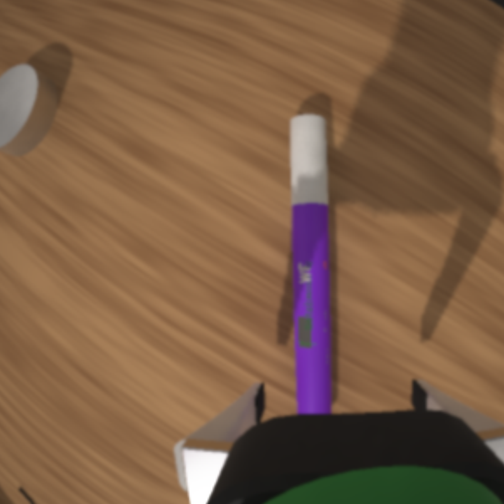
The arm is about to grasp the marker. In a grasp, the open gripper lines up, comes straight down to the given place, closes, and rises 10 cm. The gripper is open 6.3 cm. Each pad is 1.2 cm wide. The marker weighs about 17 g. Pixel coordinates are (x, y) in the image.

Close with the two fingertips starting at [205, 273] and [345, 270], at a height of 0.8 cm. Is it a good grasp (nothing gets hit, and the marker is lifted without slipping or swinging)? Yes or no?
Yes
